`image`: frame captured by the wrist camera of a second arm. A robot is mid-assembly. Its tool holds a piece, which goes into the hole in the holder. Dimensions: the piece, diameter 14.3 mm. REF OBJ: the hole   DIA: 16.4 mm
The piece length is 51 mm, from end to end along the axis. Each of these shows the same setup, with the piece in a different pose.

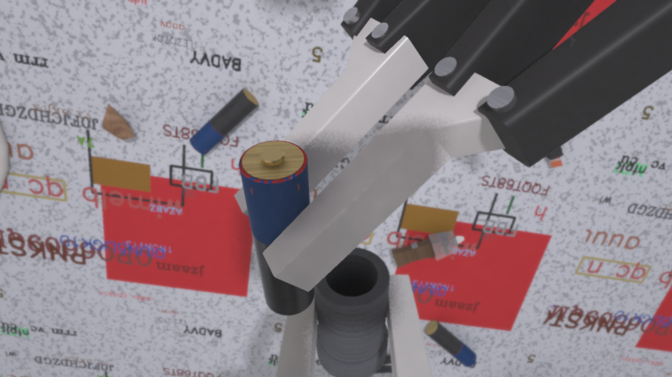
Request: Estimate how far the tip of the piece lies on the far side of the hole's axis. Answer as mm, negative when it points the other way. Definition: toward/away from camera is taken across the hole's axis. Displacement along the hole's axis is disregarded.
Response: -8.2
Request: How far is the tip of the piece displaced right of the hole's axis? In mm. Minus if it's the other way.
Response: -18.9
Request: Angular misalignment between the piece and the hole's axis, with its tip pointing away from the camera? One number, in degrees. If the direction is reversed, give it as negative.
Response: 2
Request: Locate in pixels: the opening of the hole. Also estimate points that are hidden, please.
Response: [351, 274]
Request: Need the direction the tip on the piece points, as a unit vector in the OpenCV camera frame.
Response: [-0.01, 0.73, 0.68]

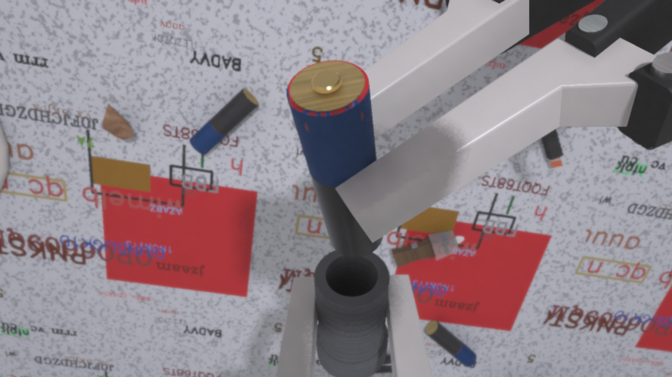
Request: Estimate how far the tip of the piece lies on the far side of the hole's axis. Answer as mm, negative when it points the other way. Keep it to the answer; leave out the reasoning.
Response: -6.2
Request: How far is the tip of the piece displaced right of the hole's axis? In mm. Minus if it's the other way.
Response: 1.3
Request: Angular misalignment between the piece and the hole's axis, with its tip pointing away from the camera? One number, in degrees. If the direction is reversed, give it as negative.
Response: 13
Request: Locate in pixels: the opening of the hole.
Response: [351, 274]
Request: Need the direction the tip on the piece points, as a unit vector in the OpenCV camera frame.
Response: [0.13, 0.59, 0.80]

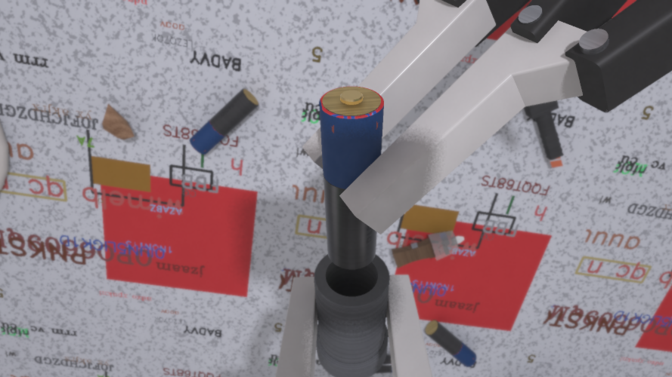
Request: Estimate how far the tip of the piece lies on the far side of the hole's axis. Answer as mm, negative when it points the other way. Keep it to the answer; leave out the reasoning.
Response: 0.0
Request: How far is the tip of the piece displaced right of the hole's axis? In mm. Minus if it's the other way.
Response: 0.0
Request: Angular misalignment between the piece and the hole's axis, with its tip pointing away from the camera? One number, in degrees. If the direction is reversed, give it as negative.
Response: 0
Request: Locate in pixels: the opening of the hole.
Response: [351, 274]
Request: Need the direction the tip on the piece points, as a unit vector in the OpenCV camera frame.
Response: [0.02, 0.76, 0.65]

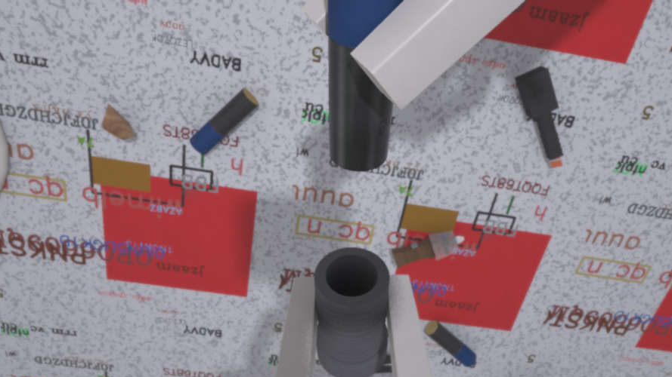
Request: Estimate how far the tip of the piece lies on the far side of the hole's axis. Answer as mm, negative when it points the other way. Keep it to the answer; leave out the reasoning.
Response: 1.1
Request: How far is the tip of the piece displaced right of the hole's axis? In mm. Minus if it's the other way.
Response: 1.6
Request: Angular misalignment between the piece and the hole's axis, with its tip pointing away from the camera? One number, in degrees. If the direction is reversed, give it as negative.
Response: 3
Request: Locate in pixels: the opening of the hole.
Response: [351, 274]
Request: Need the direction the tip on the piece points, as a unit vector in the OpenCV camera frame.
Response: [-0.01, 0.72, 0.70]

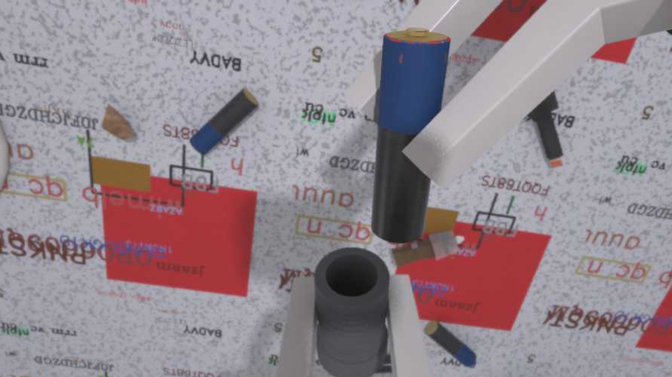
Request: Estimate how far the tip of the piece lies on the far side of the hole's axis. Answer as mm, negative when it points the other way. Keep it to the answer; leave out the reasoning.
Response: -2.0
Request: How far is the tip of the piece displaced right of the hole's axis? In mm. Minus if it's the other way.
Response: 12.5
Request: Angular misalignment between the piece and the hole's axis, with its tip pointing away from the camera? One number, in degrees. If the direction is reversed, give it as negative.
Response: -11
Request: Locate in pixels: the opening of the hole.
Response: [351, 274]
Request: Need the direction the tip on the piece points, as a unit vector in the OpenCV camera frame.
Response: [-0.02, 0.87, 0.49]

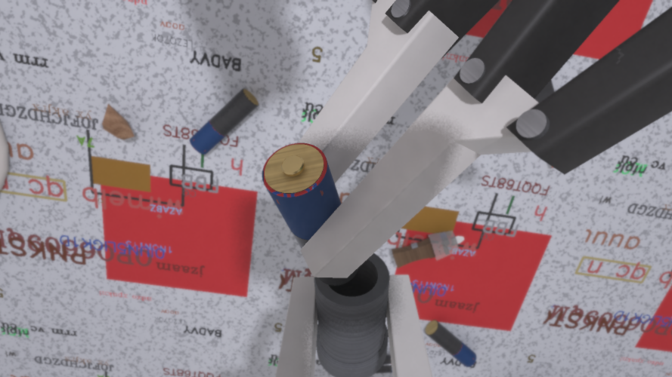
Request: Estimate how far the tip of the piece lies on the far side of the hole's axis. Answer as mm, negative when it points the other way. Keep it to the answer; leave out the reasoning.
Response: 0.8
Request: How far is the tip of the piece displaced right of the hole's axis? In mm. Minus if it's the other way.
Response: -4.5
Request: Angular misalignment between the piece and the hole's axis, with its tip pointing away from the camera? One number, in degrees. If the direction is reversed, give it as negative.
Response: 15
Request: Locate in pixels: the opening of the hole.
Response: [351, 274]
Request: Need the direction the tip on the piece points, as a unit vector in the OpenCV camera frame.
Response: [0.17, 0.55, 0.82]

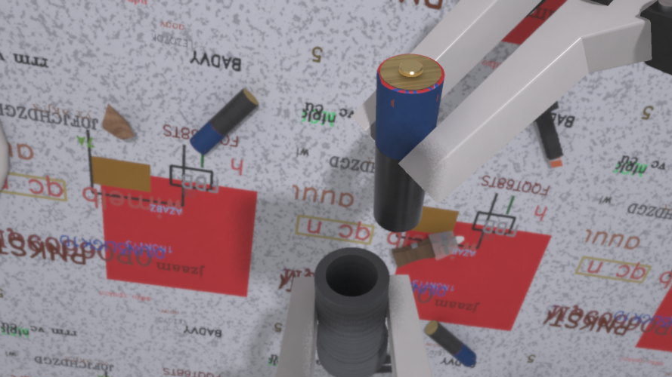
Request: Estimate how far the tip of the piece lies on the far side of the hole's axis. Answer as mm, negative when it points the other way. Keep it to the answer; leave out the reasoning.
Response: 10.0
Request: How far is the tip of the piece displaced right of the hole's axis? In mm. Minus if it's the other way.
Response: 13.0
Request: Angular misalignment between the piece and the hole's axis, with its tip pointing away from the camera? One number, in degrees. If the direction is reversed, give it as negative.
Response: 9
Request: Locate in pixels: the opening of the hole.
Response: [351, 274]
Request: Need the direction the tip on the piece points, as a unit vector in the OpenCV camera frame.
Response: [0.04, 0.65, 0.76]
